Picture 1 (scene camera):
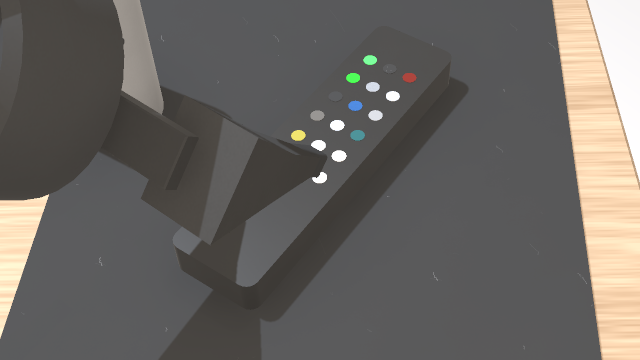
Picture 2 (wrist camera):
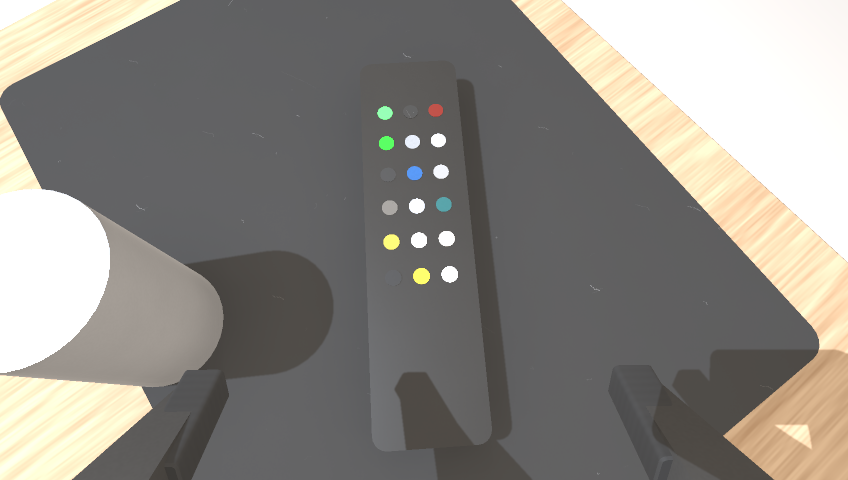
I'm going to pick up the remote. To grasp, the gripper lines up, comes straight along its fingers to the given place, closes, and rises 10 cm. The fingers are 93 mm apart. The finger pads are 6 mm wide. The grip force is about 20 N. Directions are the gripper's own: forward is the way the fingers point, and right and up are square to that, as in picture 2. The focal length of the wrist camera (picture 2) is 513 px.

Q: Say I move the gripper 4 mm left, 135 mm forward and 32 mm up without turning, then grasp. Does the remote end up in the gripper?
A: No

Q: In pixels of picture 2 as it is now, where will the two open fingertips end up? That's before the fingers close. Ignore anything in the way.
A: (303, 117) and (510, 116)
